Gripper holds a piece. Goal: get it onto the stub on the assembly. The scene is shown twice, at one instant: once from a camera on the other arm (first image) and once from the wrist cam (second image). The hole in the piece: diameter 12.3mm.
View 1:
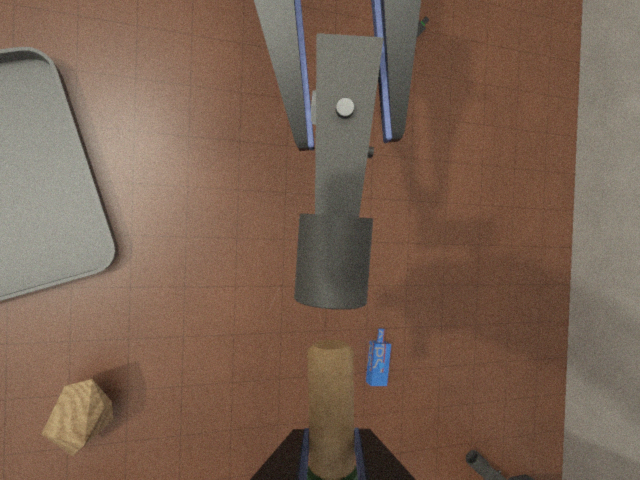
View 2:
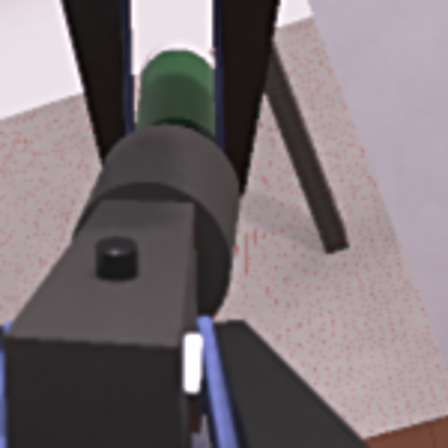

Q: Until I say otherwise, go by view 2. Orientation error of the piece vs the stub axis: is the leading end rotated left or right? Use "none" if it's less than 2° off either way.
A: Right

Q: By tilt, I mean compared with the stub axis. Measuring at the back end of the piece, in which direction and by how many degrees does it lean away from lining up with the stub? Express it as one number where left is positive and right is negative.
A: +5°

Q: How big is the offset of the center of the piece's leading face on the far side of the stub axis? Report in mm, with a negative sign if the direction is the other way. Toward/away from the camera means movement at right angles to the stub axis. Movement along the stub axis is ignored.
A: -13

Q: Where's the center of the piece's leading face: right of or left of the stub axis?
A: Left
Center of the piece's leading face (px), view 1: (330, 301)
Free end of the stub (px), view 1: (330, 344)
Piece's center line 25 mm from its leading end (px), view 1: (338, 186)
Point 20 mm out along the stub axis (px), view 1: (329, 264)
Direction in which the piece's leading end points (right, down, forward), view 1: [-0.07, 1.00, 0.07]
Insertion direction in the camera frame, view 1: [0.02, 1.00, 0.06]
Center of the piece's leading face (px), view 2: (168, 194)
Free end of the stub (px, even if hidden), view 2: (174, 257)
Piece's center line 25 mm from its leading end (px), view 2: (141, 290)
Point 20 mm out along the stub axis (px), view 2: (172, 334)
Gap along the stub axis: 14 mm
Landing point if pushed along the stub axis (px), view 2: (170, 154)
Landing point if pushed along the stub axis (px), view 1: (331, 361)

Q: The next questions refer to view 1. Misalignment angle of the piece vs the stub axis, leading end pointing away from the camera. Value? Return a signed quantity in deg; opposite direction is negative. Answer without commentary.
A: 0

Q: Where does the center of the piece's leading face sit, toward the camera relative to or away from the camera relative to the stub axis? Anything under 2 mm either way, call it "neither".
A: Toward

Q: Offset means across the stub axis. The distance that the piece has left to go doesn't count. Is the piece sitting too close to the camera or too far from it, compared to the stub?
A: Too close

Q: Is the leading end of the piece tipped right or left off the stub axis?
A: Left

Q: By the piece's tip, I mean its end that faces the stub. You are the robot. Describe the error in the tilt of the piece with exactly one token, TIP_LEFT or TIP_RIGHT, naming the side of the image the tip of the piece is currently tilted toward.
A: TIP_LEFT
